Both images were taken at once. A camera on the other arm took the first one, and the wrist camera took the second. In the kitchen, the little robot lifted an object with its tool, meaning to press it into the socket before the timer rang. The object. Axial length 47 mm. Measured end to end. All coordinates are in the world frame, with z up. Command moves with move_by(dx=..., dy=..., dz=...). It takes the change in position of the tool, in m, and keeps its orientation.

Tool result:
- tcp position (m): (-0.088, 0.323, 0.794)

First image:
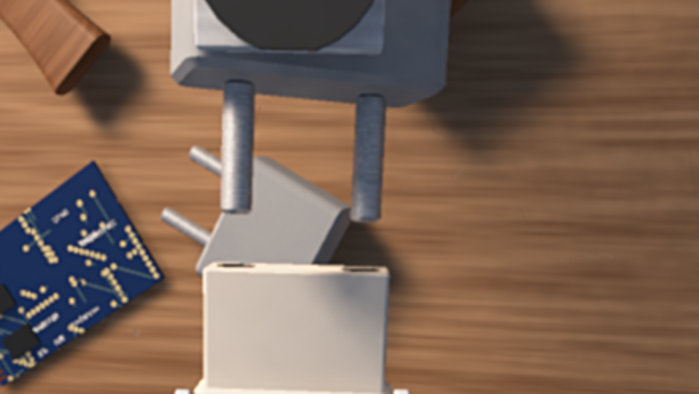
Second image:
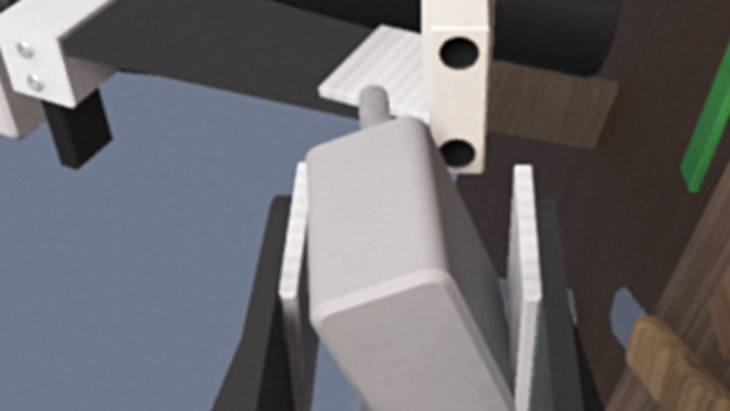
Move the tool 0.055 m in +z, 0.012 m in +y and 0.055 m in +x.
move_by(dx=0.055, dy=0.012, dz=0.055)
